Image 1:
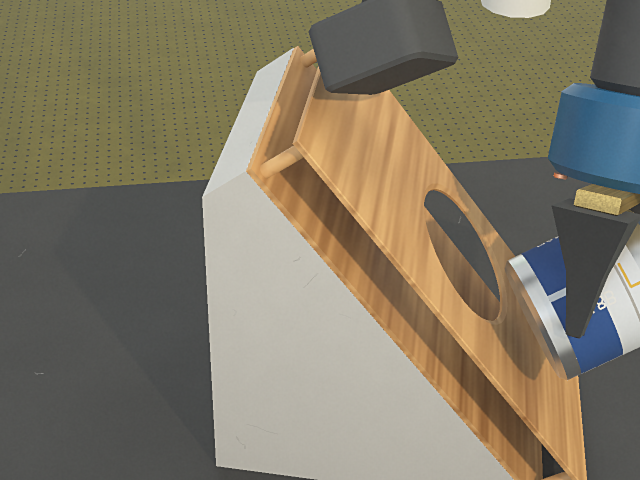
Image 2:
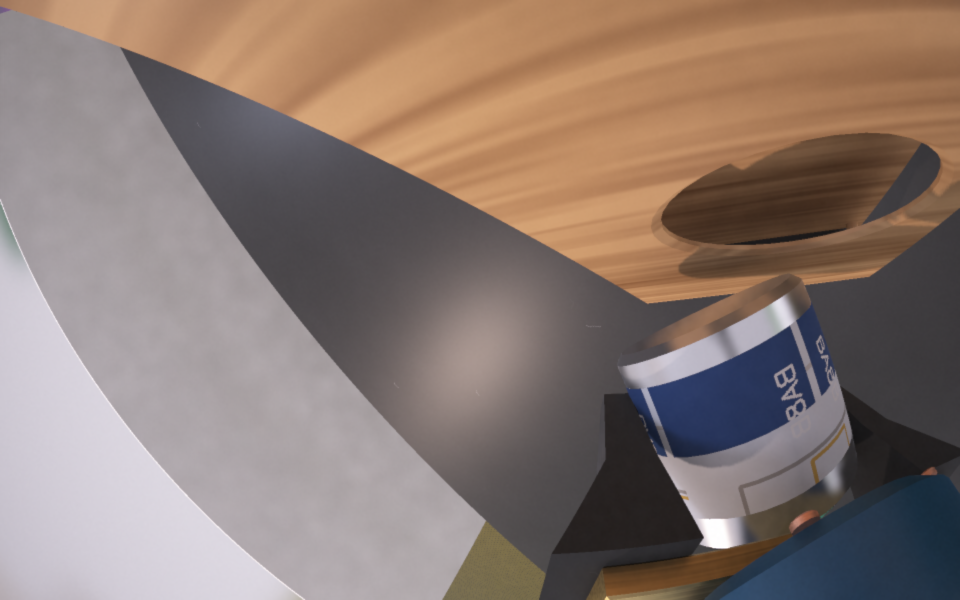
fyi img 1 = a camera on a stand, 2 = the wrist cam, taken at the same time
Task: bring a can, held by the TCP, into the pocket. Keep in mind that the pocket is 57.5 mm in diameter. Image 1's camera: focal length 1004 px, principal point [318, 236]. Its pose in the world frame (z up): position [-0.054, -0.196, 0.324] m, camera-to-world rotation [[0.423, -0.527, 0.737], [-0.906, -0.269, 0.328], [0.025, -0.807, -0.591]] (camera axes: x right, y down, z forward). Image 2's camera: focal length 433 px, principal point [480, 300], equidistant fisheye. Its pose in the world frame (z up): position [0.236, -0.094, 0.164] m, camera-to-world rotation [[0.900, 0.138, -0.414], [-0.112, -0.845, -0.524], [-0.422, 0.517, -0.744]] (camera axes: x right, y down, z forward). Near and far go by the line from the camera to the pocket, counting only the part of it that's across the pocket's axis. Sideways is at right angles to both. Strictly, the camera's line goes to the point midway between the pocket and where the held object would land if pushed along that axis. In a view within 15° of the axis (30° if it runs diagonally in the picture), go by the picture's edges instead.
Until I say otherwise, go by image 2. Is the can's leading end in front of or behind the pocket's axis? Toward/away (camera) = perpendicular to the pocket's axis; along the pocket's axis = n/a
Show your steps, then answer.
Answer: Image 2: leading end at [706, 314], pocket at [806, 213]
Image 1: leading end at [531, 322], pocket at [466, 252]
Let g be the gap along the axis, d the offset away from image 2's camera, and s the offset to the right in image 2
s ≈ -25.2 mm
In image 2 it looks 18.8 mm out along the axis: 0.96 g + 0.28 d + 0.04 s = 18.8
In image 1 it looks 34.6 mm across the axis (down is positive): 0.82 d - 0.57 s = 34.6
Solving: g = 13.4 mm, d = 24.7 mm
Answer: Behind

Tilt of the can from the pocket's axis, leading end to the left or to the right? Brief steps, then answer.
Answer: Leading end at [706, 314]
50 mm back along its center line: [767, 490]
If it were straight, that would be at [707, 516]
The difference has a component of 56.7 px to the right
At about 3.77 px/mm, that's 56.7 / 3.77 = 15.0 mm
Its rear end leans asin(15.0 / 50) = 17° that way, so its leading end points to the left
Answer: Left
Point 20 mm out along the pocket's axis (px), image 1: [510, 231]
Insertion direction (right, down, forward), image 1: [-0.79, 0.42, 0.45]
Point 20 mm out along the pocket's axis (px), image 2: [823, 322]
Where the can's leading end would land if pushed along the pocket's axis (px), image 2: [700, 259]
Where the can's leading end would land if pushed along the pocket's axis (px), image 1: [501, 335]

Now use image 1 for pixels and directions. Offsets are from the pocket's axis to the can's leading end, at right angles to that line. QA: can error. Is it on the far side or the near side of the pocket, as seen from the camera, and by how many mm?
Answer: Near side, 5.3 mm

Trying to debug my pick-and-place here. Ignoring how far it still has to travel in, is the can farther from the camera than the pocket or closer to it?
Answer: Closer
